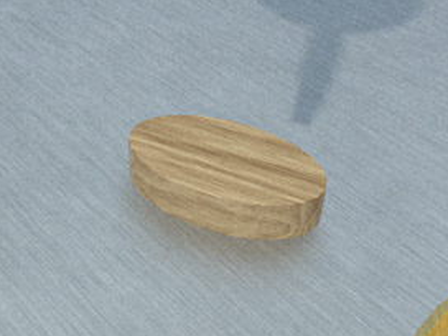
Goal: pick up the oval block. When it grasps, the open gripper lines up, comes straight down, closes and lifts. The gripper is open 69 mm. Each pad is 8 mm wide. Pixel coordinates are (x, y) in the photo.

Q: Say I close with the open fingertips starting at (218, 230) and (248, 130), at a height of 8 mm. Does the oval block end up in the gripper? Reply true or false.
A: true
